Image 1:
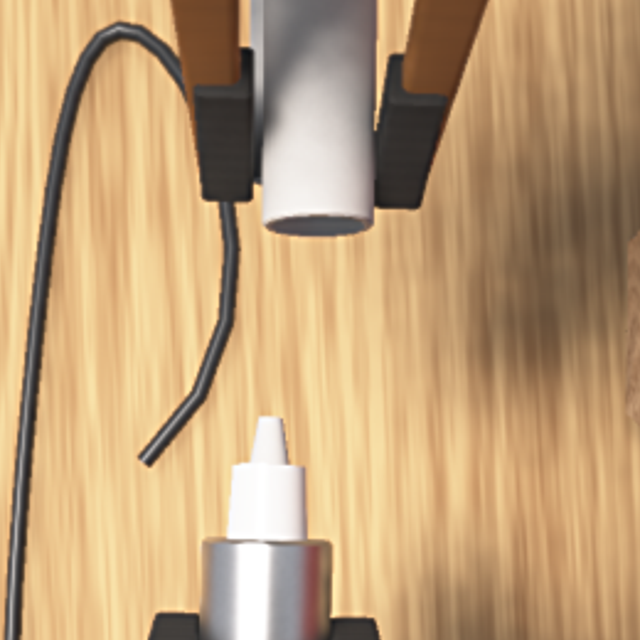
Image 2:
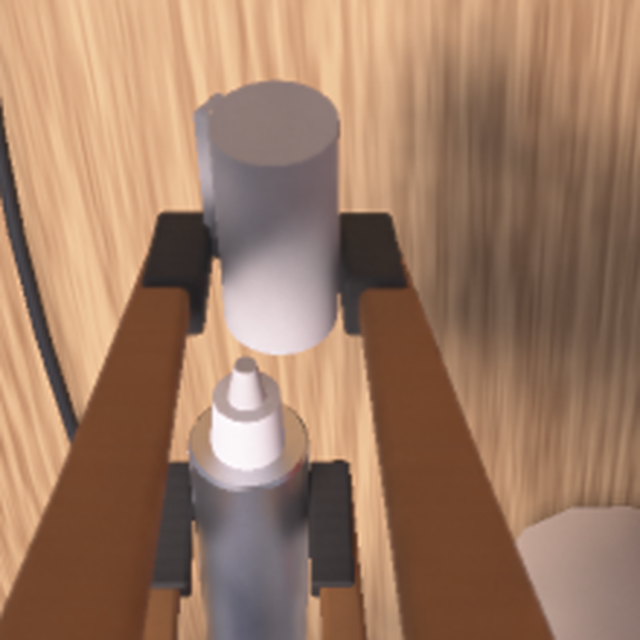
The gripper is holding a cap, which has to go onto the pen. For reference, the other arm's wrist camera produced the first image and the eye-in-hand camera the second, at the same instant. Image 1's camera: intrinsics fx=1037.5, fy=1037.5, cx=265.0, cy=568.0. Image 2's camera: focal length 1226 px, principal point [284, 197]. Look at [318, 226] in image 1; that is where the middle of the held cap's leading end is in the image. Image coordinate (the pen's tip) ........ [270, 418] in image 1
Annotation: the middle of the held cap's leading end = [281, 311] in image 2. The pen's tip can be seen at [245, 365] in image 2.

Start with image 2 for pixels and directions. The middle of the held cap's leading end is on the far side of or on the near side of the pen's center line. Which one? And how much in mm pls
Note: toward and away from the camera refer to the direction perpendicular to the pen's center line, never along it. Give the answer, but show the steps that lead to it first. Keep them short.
Image 2: leading end at [281, 311], pen at [245, 365]
Image 1: leading end at [318, 226], pen at [270, 418]
Let g be the gap along the axis, d the offset away from image 2's camera, and s the offset to the right in image 2
s ≈ 4.9 mm
In image 2 it looks 6.2 mm out along the axis: 0.67 g + 0.74 d - 0.02 s = 6.2
In image 1 it looks 23.6 mm out along the axis: 1.0 g - 0.09 d = 23.6
Solving: g = 22.5 mm, d = -11.9 mm
Answer: 11.9 mm to the near side

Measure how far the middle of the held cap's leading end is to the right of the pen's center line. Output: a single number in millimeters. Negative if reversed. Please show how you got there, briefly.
Leading end at [281, 311], pen at [245, 365]
Gap along the axis ≈ 22.6 mm
Pushed straight on, it lands at [282, 431]
Its miss has a component of 35.5 px right
Scale that way ≈ 7.31 px/mm
Offset = 35.5 / 7.31 = 4.9 mm
Answer: 4.9

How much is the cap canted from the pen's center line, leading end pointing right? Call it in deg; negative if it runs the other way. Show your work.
Leading end at [281, 311]
30 mm back along its center line: [273, 122]
If it were straight, that would be at [279, 111]
The difference has a component of 6.2 px left
At about 9.53 px/mm, that's 6.2 / 9.53 = 0.7 mm
Its back end leans asin(0.7 / 30) = 1° that way, so its leading end points right
Answer: 1

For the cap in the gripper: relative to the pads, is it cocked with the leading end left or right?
right

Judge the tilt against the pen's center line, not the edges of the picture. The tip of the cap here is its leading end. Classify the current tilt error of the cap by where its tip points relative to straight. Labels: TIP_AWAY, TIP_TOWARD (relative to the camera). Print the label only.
TIP_AWAY
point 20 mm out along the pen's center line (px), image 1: [274, 269]
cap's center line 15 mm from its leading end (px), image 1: [319, 100]
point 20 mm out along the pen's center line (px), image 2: [241, 261]
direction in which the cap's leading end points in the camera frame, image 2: [0.03, 0.72, 0.69]
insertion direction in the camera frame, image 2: [0.01, 0.76, 0.65]
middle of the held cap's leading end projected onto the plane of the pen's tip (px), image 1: [312, 410]
